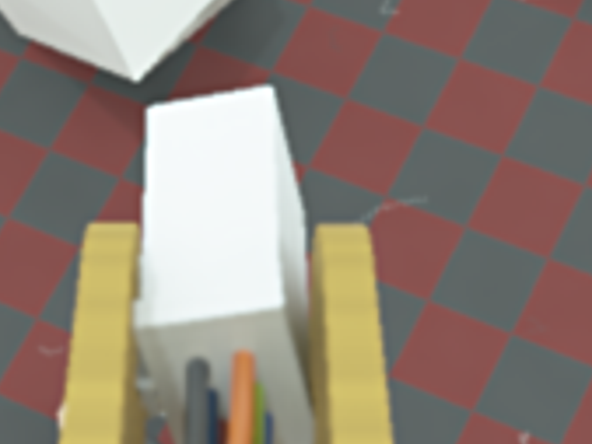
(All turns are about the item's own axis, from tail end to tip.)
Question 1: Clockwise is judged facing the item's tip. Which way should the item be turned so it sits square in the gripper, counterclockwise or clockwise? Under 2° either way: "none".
Counterclockwise

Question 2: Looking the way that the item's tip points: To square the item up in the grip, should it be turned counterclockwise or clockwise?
Clockwise

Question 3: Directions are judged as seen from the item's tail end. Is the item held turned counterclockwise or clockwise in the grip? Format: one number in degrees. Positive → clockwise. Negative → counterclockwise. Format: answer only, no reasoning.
-12
